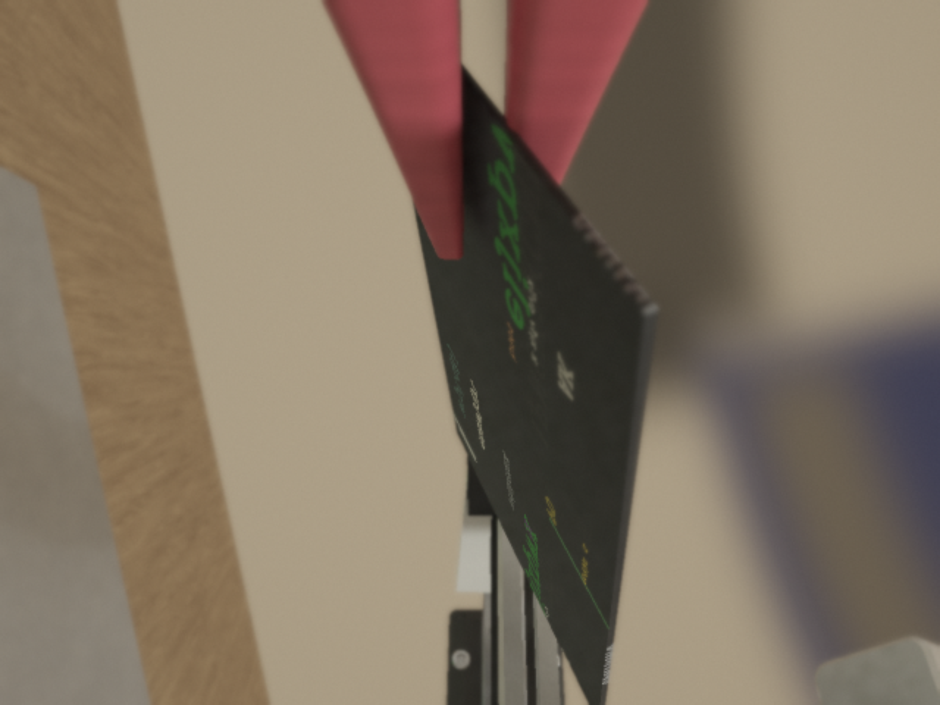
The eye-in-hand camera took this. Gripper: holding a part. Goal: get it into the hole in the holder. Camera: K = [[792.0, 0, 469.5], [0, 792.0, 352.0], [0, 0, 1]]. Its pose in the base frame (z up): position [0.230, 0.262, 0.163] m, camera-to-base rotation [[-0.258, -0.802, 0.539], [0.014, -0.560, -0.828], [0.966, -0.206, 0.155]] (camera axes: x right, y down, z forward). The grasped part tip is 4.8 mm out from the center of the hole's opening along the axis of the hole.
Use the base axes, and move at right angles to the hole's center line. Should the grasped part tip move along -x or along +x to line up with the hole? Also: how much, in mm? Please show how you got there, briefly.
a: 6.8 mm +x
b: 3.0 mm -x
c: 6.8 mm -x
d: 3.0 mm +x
Move right ≈ 1.8 mm, along [-0.40, 0.03, 0.92]
Move to the far side ≈ -2.5 mm, along [0.91, -0.08, 0.40]
x: 1.8 × -0.4 + -2.5 × 0.91 = -3.0 mm
=> b
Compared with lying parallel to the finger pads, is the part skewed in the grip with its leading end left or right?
right
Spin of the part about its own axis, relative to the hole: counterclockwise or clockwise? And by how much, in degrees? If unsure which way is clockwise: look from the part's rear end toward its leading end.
23° counterclockwise
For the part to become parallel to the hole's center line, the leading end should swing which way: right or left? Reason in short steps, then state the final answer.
Leading end at (520, 559)
50 mm back along its center line: (501, 367)
If it were straight, that would be at (539, 371)
The difference has a component of 38.5 px left
At about 8.91 px/mm, that's 38.5 / 8.91 = 4.3 mm
Its rear end leans asin(4.3 / 50) = 5° that way, so its leading end points right
=> left
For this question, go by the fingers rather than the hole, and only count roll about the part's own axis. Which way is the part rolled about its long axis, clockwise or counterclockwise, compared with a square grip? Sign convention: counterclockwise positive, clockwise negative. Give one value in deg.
23
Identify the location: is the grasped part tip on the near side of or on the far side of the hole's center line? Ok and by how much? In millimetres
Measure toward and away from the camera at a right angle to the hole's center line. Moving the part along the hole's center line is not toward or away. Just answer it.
2.5 mm to the far side
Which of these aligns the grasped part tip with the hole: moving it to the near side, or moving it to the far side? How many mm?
2.5 mm to the near side
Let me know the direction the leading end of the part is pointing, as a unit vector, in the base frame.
[-0.12, -0.99, 0.08]
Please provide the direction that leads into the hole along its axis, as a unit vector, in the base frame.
[-0.08, -1.00, 0.00]
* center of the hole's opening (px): (528, 587)
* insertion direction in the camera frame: [0.01, 0.62, 0.78]
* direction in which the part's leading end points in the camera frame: [0.09, 0.63, 0.77]
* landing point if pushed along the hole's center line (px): (519, 571)
